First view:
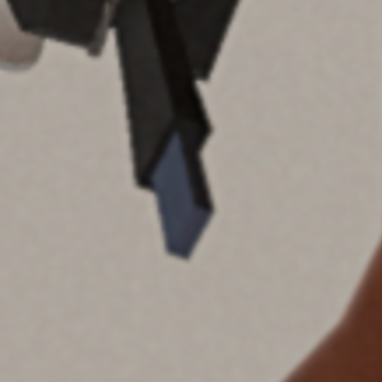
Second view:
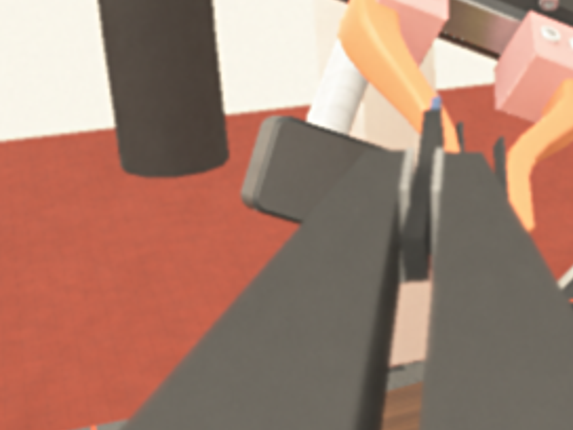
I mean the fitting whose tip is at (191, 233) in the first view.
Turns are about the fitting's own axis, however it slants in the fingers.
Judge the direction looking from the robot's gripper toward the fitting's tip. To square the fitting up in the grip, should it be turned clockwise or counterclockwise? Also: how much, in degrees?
clockwise, 6 deg
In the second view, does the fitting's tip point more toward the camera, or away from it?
away
